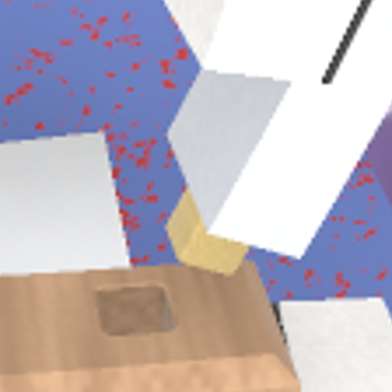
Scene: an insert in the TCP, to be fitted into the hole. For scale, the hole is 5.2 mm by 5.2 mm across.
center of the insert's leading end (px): (199, 250)
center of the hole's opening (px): (134, 308)
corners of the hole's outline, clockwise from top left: (93, 287), (164, 282), (177, 329), (104, 335)
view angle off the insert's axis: 63.5°
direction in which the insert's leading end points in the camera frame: [-0.38, 0.86, 0.34]
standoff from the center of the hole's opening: 2.2 mm
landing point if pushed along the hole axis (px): (196, 274)
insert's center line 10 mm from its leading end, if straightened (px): (210, 135)
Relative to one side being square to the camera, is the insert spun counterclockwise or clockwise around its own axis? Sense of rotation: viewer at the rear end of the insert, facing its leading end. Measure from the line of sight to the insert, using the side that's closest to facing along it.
counterclockwise
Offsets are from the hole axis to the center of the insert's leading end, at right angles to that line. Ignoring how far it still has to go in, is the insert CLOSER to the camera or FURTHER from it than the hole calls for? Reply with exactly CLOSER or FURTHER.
FURTHER
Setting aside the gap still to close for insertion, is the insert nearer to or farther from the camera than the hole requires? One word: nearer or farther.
farther
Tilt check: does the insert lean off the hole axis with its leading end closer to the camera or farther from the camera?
closer
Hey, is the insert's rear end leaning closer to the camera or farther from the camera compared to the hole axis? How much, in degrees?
farther, 8.7°
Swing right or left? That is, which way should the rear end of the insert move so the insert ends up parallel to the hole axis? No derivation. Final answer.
left
